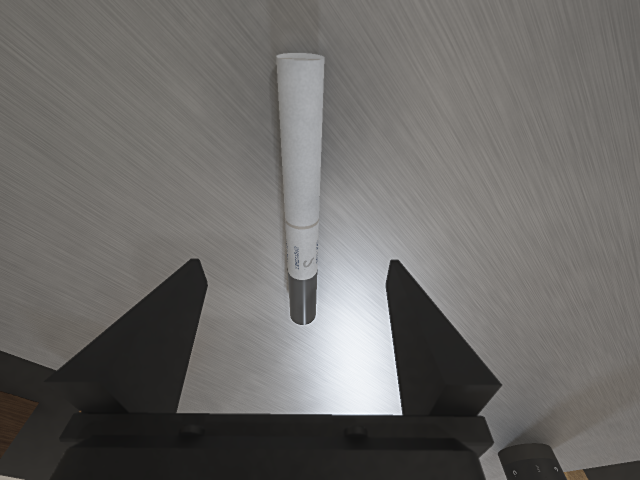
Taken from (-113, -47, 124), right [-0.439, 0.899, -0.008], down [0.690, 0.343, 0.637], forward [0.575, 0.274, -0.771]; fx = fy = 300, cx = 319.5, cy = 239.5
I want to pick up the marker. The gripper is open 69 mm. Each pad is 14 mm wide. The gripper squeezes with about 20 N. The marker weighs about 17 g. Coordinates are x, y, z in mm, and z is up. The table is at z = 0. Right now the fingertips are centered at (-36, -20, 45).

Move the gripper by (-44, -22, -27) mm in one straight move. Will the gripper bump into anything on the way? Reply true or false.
false

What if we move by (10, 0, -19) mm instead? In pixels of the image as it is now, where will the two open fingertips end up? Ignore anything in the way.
(212, 253) and (368, 254)
